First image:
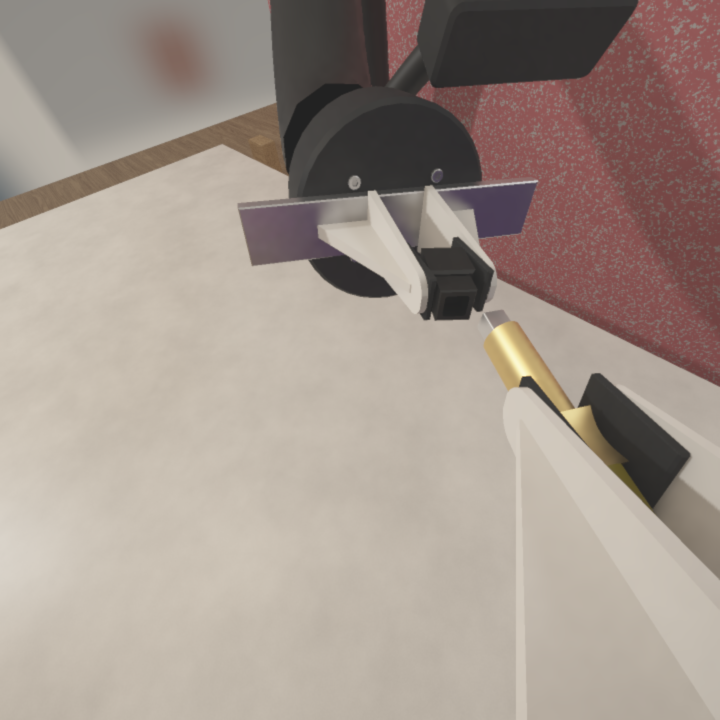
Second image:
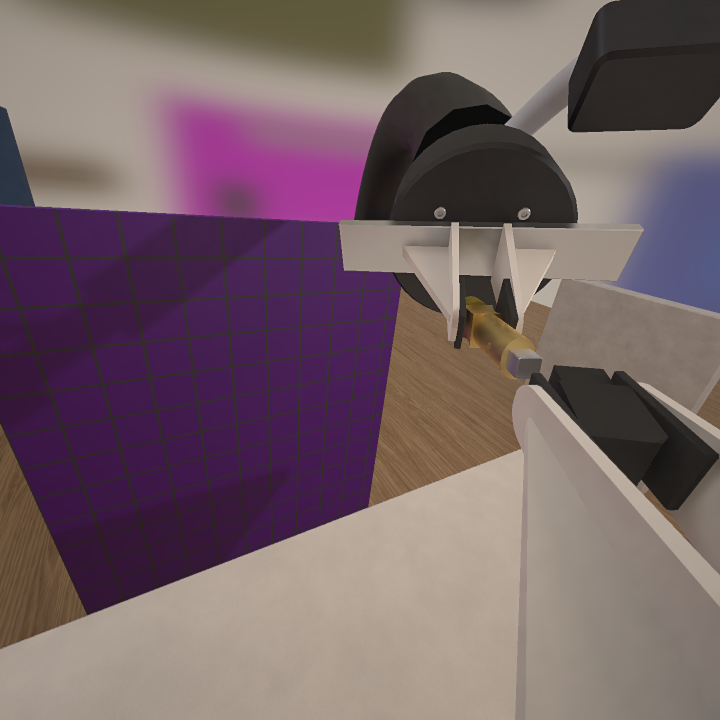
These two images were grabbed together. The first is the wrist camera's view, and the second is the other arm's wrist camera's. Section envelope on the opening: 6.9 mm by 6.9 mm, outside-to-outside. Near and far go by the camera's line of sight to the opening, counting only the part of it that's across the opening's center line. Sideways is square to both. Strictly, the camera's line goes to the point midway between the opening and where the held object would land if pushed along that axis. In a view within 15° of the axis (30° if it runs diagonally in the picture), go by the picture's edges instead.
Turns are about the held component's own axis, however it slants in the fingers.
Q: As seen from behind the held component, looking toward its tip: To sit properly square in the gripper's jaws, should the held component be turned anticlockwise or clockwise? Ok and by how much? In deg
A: 1 deg anticlockwise
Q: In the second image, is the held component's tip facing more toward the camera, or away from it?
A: toward
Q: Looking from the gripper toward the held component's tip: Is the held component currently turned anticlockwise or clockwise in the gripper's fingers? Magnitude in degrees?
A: 1 deg clockwise
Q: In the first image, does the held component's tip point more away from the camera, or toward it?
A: away
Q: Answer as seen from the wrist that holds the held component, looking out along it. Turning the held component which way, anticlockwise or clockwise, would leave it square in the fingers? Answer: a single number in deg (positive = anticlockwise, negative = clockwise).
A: 1
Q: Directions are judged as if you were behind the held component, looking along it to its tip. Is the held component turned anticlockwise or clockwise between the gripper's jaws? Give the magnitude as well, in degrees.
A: 1 deg clockwise
